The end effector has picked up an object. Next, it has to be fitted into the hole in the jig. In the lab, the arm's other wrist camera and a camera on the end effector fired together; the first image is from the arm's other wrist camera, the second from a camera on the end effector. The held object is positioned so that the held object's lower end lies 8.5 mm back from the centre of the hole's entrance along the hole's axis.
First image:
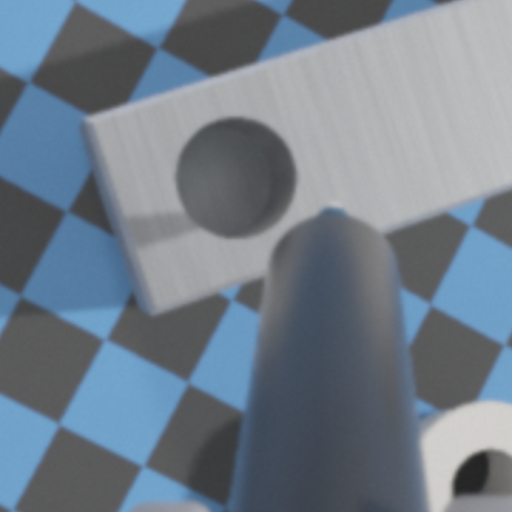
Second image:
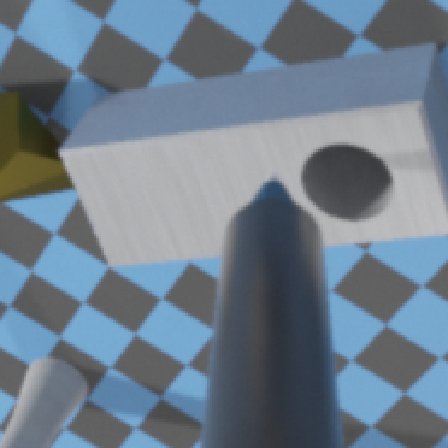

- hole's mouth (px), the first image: x=236, y=177
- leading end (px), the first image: x=333, y=207
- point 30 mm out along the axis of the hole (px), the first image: x=268, y=172
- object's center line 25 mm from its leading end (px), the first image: x=332, y=254
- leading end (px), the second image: x=273, y=176
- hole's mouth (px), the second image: x=347, y=183
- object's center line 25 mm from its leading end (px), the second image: x=273, y=222
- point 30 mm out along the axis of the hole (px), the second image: x=319, y=272
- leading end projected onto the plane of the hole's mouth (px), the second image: x=282, y=154
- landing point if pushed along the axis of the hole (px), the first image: x=322, y=207
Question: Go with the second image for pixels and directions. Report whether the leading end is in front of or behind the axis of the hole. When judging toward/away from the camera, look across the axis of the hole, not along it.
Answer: in front
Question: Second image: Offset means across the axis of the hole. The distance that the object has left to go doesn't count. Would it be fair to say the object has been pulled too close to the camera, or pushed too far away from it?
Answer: pulled
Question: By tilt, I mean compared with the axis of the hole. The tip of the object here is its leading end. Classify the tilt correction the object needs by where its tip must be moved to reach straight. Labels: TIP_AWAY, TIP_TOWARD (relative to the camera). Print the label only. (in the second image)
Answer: TIP_TOWARD
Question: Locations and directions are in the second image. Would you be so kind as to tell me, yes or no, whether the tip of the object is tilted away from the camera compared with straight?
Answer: Yes
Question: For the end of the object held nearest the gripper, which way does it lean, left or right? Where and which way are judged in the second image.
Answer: right
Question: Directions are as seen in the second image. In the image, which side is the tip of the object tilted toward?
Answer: Left
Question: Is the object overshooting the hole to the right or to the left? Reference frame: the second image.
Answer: left
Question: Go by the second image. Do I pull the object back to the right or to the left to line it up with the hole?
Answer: right
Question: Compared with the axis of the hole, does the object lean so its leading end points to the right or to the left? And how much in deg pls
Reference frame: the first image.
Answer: 12° right
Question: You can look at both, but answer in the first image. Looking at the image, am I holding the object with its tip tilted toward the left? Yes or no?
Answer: No
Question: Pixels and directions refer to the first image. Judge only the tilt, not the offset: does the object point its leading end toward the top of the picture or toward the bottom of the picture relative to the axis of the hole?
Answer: up
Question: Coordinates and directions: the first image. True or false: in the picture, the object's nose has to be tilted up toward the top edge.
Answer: False
